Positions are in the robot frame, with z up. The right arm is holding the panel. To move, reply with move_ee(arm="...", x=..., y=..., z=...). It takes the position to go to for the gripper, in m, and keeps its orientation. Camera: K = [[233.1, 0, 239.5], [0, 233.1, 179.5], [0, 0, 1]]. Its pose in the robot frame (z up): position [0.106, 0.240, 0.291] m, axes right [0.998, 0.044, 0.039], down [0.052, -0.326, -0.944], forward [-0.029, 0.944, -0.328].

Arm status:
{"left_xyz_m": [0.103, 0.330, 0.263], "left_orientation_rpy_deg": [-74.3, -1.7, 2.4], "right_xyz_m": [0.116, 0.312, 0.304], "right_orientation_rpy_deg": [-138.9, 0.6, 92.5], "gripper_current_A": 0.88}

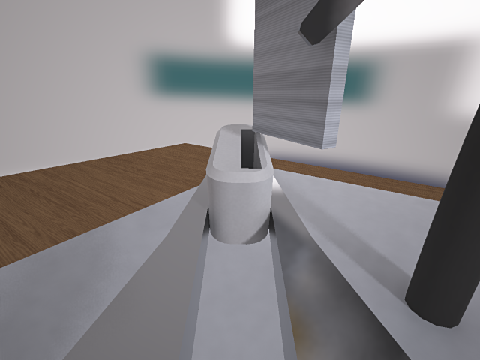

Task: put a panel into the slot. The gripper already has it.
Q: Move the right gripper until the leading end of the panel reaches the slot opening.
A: move_ee(arm="right", x=0.104, y=0.312, z=0.301)

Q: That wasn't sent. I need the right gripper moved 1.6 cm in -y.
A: move_ee(arm="right", x=0.116, y=0.296, z=0.304)
